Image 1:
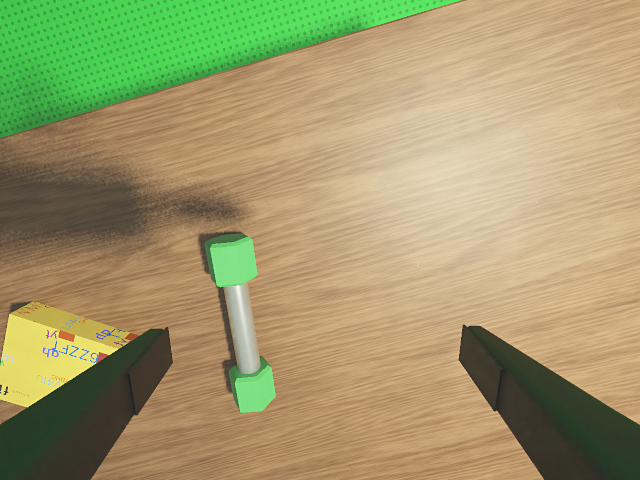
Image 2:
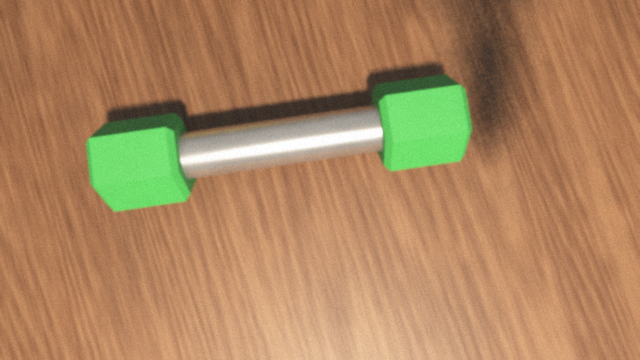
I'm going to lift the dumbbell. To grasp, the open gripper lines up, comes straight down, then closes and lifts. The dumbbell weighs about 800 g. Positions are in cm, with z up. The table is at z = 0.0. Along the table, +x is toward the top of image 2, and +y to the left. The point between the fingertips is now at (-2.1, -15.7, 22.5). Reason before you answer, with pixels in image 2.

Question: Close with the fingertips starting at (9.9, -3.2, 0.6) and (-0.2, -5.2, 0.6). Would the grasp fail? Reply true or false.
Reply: Open fingertips: (258, 57) and (293, 240)
Their height above the table: 0.6 cm
Way in: clear.
The fingers overlap it by 2.7 cm from their tips.
Width at the pads: 2.4 cm
Once gripped, the pads press on it head-on.
Weight: about 800 g
Center of mass: (282, 141), 0.5 cm horizontally from the middle of where it's gripped
The pads can hold that.
Answer: false
